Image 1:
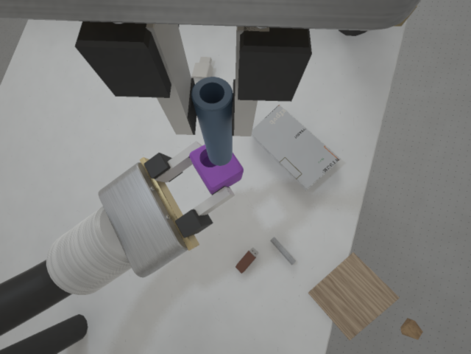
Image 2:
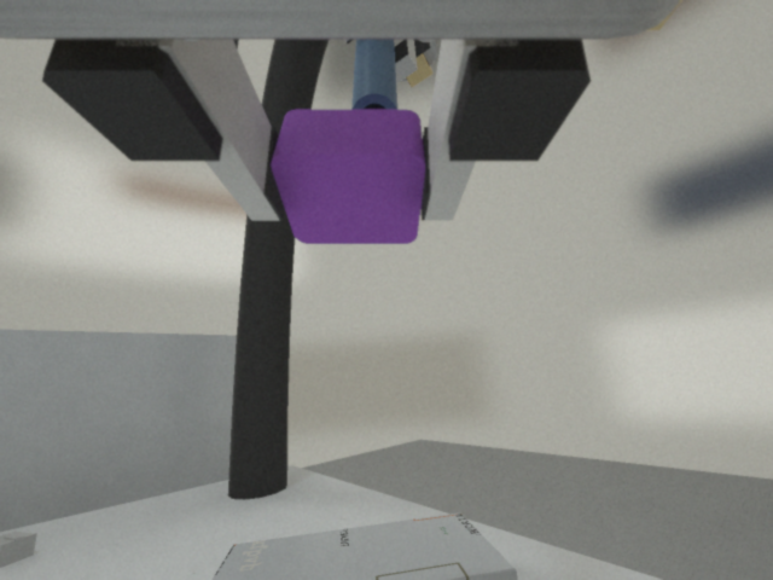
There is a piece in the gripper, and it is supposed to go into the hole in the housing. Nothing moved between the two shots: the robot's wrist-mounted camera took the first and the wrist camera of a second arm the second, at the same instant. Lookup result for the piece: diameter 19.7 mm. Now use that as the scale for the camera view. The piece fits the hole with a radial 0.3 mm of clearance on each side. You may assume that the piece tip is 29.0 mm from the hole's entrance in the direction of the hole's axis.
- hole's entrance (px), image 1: (210, 157)
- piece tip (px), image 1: (220, 154)
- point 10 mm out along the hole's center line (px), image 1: (209, 153)
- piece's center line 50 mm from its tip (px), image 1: (215, 121)
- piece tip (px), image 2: (374, 117)
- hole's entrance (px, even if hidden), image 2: (337, 151)
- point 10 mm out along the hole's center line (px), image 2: (339, 134)
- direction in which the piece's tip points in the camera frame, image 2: [0.02, 0.85, -0.53]
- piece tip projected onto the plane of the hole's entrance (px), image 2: (373, 161)
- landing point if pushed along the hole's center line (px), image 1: (221, 166)
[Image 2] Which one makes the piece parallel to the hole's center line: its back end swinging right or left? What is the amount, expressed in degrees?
right, 1°
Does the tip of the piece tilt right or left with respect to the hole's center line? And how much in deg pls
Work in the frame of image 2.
right, 1°
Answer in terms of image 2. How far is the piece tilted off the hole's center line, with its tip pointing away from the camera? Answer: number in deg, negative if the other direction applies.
+1
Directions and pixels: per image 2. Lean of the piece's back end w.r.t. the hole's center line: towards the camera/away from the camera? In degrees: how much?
towards, 1°
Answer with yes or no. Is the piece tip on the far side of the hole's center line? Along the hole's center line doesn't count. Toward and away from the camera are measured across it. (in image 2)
yes
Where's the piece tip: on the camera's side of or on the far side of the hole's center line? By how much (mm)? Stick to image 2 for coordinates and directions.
far side, 2.4 mm
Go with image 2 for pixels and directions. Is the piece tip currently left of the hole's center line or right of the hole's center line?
right
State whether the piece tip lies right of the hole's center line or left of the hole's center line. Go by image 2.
right
